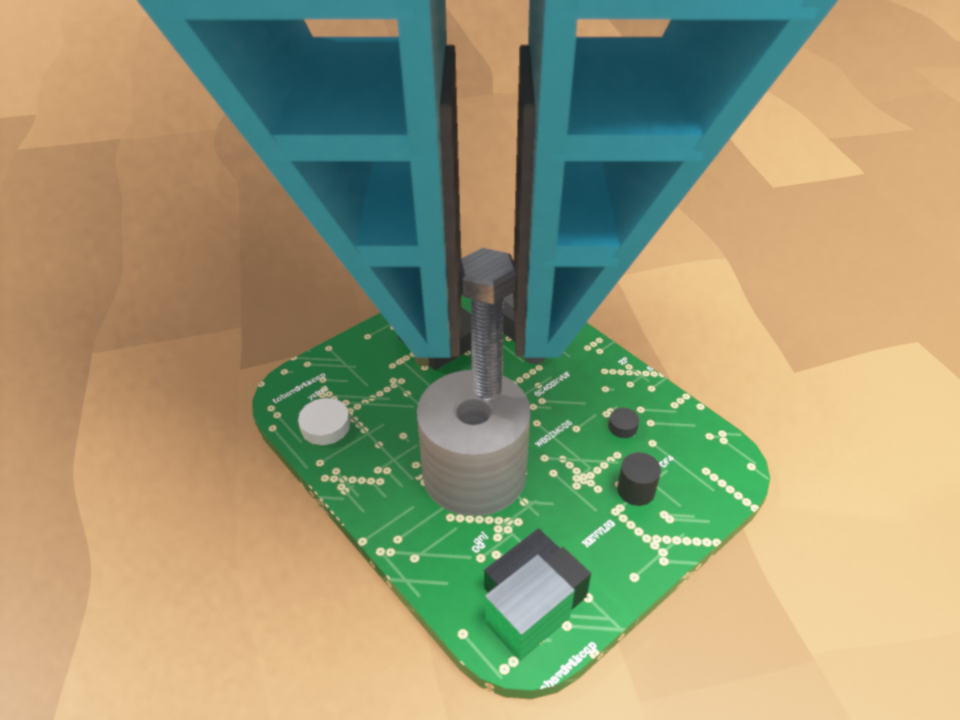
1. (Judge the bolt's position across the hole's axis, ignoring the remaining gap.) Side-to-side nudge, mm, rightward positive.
-2 mm
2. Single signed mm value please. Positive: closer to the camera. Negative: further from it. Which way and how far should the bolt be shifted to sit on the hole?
2
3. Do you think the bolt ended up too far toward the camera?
No
